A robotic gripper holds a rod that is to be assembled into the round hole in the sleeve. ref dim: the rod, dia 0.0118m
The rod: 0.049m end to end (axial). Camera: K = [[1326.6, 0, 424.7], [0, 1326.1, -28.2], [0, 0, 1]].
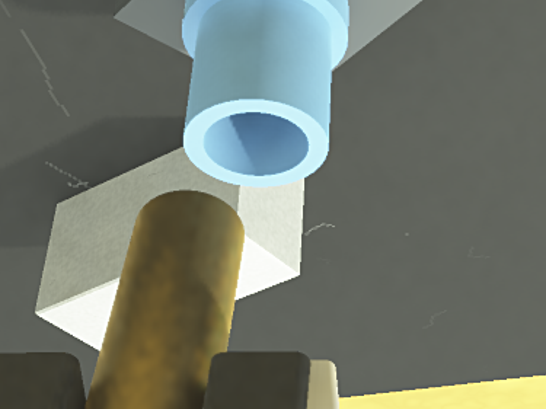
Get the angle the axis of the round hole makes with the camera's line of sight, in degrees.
53 deg
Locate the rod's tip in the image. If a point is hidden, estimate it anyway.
(191, 227)
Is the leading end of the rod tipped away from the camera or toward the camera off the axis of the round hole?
away
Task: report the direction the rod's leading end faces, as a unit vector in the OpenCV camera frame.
[-0.01, -0.50, 0.87]
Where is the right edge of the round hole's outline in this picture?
(308, 149)
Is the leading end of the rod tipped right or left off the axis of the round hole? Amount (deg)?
right, 3 deg
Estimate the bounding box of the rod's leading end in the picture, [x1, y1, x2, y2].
[144, 191, 237, 262]
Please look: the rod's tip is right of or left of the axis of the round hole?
left
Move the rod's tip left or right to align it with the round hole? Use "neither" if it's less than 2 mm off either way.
right
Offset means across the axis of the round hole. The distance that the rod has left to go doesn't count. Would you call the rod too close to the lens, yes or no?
Yes
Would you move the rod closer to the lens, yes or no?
No
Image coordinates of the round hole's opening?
(256, 144)
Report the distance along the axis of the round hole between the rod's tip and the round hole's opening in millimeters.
16.6 mm
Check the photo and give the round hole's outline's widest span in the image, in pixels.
106 px
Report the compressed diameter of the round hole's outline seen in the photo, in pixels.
63 px
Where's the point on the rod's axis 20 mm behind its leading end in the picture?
(160, 368)
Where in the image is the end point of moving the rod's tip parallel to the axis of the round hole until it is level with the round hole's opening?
(205, 106)
